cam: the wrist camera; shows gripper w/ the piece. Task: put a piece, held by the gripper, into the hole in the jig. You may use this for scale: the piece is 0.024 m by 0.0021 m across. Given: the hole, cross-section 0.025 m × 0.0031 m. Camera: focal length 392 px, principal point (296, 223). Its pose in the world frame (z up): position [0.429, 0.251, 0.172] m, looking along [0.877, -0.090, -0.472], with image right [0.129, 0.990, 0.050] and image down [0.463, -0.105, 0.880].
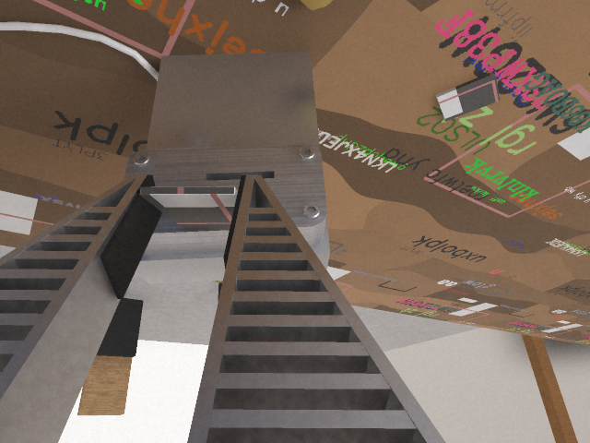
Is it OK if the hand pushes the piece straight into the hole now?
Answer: No. Swing the piece's back end 6 degrees right and 14 degrees farther from the camera, pivoting on its leading end. Twist it 3 degrees counterclockwise, as seen from its back end. Move the piece 12.3 mm right and 17.4 mm farther from the camera. Then push it straight in.
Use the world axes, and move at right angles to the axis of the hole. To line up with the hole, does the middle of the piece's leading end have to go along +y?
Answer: Yes
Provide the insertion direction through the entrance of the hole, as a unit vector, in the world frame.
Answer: [0.99, -0.13, 0.00]
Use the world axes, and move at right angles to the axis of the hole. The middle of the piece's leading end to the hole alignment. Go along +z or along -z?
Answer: -z
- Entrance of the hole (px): (239, 175)
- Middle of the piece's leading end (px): (214, 221)
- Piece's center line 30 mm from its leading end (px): (189, 193)
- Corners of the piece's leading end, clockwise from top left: (179, 218), (251, 218), (251, 224), (178, 224)
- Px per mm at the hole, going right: 2.8
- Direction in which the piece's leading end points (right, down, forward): [0.02, 0.24, 0.97]
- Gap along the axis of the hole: 2.8 mm
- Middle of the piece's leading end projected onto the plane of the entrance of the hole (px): (216, 225)
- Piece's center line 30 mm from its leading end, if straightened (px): (194, 166)
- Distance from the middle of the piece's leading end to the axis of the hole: 21.3 mm
